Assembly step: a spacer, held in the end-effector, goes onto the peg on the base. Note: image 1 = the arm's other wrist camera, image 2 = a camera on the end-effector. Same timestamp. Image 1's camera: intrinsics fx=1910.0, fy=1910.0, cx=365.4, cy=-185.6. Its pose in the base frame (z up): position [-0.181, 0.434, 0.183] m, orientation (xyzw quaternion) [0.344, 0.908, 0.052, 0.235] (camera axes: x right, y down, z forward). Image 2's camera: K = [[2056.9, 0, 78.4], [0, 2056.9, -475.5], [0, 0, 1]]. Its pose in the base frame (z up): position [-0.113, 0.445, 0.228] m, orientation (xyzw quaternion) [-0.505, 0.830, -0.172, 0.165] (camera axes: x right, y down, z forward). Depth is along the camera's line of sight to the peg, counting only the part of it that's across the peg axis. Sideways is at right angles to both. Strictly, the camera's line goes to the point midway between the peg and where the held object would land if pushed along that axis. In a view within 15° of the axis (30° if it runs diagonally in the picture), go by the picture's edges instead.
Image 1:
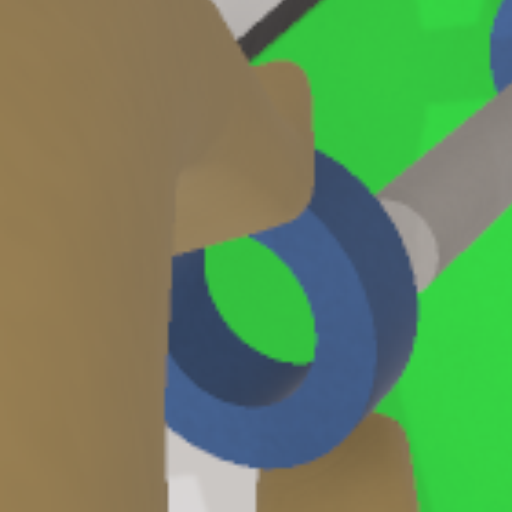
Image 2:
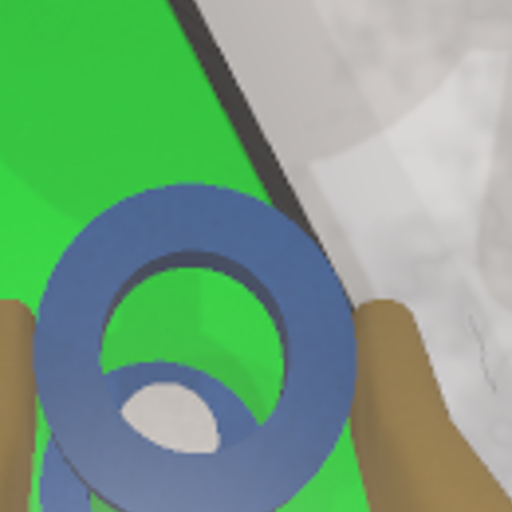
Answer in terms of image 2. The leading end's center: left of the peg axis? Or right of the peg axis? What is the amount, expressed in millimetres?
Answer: Right, 1.7 mm
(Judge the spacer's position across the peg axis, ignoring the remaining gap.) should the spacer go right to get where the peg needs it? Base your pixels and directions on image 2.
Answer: no
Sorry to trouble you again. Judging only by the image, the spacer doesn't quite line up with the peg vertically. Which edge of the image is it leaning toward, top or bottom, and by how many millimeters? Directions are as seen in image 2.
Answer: Top, 3.9 mm
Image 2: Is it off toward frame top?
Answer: Yes
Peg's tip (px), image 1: [391, 248]
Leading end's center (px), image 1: [281, 278]
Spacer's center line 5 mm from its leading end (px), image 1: [244, 309]
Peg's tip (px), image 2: [166, 439]
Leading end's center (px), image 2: [191, 363]
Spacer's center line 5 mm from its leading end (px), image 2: [194, 352]
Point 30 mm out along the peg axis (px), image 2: [174, 385]
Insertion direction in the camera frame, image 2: [0.02, 0.49, 0.87]
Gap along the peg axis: 8.5 mm
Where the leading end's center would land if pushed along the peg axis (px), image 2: [188, 379]
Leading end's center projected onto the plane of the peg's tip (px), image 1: [338, 231]
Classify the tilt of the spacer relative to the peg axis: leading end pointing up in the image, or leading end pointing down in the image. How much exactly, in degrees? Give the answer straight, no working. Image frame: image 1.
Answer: 0°
